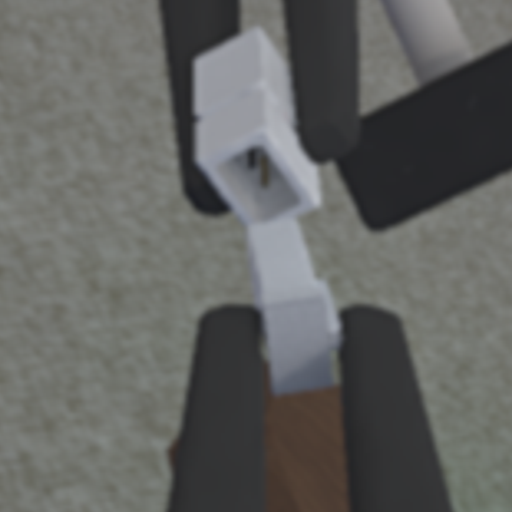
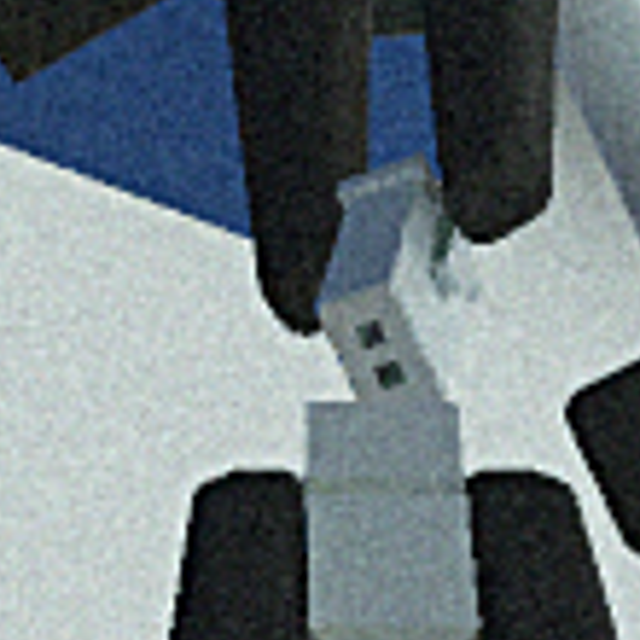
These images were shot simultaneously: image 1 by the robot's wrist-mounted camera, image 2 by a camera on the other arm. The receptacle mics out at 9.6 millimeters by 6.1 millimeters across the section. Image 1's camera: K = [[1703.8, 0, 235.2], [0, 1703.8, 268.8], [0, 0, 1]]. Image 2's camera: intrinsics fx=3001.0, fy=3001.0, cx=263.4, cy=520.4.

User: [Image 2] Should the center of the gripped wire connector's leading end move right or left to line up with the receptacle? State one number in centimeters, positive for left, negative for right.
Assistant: 0.06
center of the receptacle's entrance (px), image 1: (259, 184)
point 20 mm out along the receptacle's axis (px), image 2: (368, 310)

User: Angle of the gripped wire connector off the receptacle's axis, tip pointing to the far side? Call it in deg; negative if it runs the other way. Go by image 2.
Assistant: -5

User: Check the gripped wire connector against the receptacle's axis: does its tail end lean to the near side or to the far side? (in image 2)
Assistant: far side
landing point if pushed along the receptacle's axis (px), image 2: (386, 460)
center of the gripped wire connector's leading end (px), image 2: (380, 355)
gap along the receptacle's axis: 1.17 cm
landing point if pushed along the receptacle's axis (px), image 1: (270, 193)

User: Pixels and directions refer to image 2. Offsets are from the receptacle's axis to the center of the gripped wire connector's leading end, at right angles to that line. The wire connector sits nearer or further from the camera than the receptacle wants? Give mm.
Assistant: Nearer, 1.7 mm.

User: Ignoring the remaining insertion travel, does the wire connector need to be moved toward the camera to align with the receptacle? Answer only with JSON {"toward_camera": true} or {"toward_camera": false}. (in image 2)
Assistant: {"toward_camera": false}

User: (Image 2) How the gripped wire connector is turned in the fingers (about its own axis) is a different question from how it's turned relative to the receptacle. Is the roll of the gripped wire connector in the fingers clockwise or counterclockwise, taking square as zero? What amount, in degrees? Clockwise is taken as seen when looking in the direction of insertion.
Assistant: 7 degrees counterclockwise

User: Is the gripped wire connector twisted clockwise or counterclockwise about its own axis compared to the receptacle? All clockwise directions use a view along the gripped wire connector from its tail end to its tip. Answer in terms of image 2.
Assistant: clockwise

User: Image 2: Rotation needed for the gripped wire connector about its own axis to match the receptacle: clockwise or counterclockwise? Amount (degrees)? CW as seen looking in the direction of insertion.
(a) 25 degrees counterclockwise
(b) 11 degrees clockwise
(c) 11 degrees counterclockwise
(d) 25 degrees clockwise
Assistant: a

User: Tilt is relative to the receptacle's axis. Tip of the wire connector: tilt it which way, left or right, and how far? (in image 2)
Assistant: 9° to the right

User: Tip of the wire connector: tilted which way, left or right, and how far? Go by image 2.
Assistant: 9° to the left
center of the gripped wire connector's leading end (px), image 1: (274, 257)
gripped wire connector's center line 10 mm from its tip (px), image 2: (399, 285)
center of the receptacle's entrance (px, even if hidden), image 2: (378, 484)
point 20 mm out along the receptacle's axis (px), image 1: (265, 296)
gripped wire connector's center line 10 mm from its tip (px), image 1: (287, 304)
